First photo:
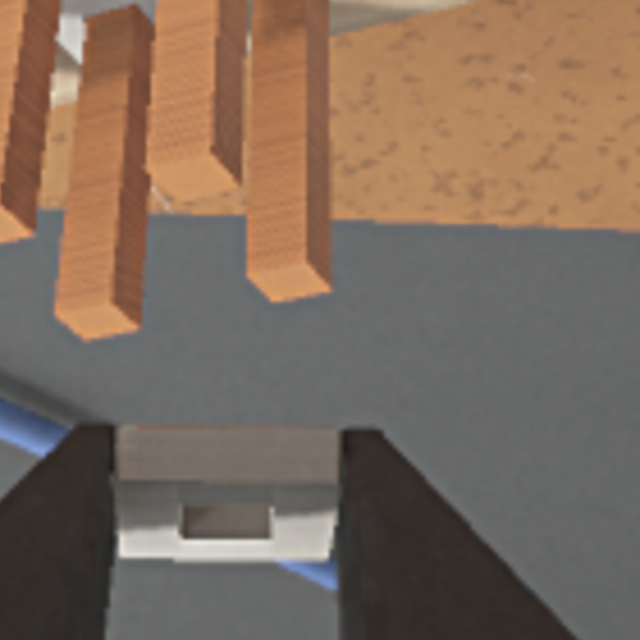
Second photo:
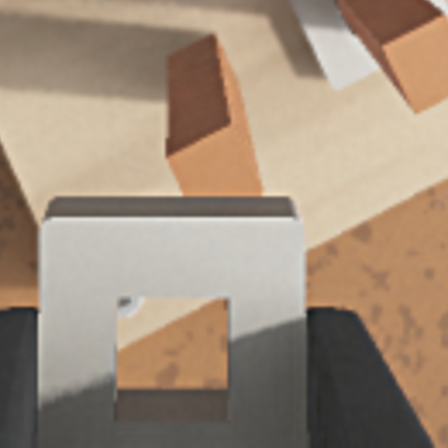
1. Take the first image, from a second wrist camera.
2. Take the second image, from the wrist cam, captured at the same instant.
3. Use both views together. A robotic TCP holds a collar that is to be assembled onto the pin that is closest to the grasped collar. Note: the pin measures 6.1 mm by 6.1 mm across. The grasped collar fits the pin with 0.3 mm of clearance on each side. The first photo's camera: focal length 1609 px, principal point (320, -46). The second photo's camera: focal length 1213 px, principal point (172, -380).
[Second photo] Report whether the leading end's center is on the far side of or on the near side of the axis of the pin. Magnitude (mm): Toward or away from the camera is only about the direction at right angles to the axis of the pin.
1.3 mm to the far side
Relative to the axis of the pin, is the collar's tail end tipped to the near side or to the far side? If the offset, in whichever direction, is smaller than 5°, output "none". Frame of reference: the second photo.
none
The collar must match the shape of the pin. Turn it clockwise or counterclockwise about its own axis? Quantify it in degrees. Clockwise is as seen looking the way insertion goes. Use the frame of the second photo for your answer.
26° counterclockwise
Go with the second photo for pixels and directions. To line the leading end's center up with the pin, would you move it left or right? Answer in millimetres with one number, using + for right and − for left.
3.6
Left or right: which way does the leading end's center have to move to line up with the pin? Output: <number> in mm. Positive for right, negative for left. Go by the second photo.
3.6
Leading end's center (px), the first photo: (227, 466)
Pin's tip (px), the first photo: (194, 178)
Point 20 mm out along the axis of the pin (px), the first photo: (182, 406)
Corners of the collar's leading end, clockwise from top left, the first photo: (116, 421), (341, 425), (327, 507), (123, 504)
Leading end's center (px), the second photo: (172, 329)
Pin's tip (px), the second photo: (215, 176)
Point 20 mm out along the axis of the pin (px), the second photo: (225, 270)
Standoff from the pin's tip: 25.2 mm
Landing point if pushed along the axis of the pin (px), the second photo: (172, 194)
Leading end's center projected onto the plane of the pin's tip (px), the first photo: (236, 170)
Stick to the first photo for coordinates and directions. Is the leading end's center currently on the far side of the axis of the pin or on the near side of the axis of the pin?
Near side
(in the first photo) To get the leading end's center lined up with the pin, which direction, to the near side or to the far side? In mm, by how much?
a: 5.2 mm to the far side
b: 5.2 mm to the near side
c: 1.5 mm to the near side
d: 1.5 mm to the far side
d
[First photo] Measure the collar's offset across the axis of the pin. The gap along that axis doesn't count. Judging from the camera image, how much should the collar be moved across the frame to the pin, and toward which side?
3.5 mm toward the left
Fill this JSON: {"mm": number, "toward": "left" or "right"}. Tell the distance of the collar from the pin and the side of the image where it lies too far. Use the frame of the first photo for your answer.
{"mm": 3.5, "toward": "right"}
